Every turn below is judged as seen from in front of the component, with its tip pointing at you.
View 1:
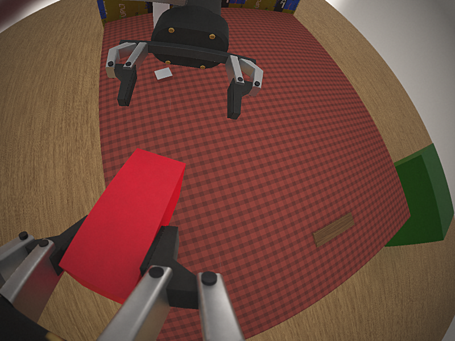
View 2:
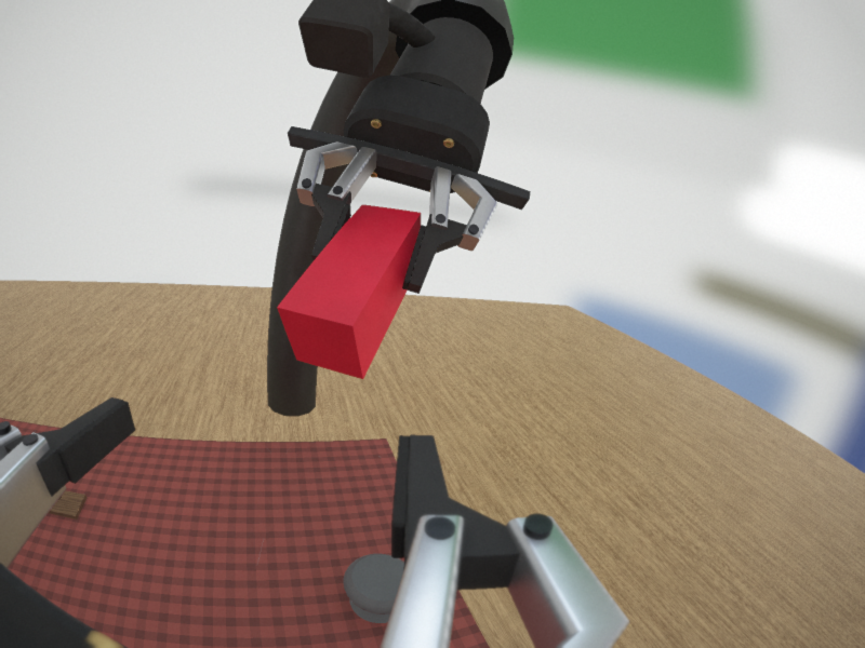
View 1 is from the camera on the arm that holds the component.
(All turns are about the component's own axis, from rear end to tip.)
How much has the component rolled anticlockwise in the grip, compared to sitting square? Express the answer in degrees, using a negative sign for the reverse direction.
14
